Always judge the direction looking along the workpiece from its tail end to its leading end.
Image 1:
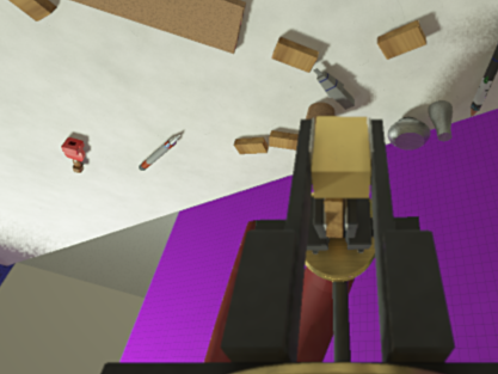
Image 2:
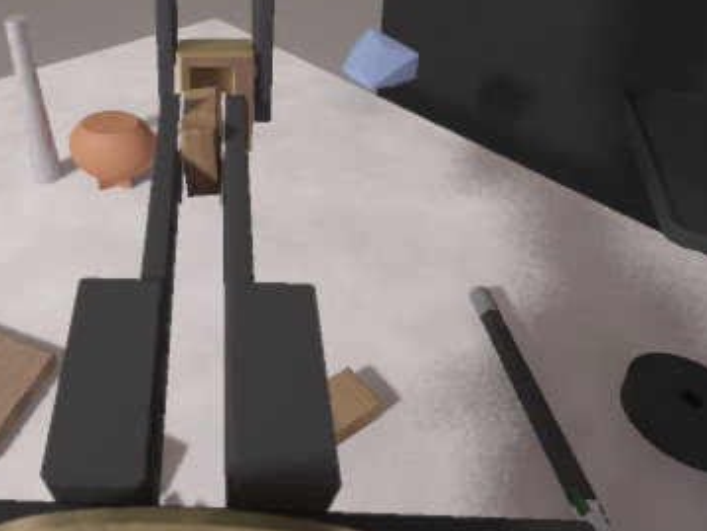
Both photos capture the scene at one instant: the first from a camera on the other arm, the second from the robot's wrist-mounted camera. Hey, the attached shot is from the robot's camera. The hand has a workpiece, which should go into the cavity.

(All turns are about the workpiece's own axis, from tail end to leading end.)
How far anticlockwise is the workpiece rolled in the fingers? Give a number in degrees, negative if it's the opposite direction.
6.5
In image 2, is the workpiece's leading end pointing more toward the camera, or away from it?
away
